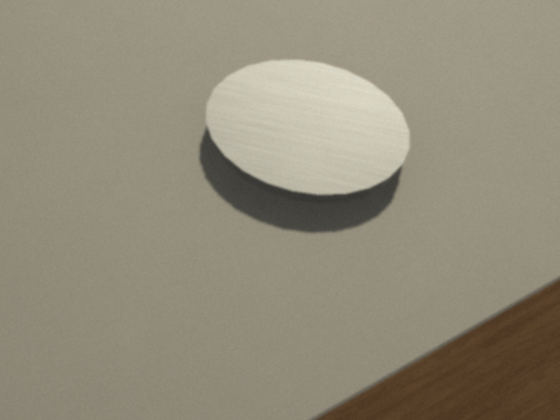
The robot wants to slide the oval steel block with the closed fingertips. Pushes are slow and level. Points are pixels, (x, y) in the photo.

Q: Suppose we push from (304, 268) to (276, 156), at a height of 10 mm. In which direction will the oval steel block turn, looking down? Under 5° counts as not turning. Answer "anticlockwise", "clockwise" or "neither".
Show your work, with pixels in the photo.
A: In the photo, it goes mostly up.
The center of mass is at (307, 131).
The push's line passes left of the center of mass.
Pushing up, left of the center of mass, turns it clockwise.
Answer: clockwise
